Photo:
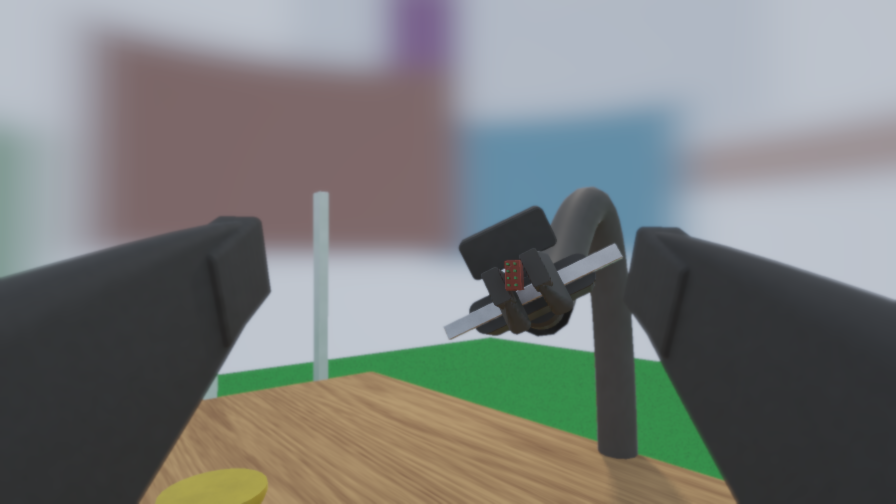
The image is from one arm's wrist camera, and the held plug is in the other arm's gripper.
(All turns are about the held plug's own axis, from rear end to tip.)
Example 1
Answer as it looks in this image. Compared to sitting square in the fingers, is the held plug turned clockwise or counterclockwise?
clockwise

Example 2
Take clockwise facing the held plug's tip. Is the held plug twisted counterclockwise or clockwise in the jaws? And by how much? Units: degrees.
23 deg clockwise

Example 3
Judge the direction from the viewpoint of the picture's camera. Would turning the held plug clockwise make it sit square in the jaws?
no
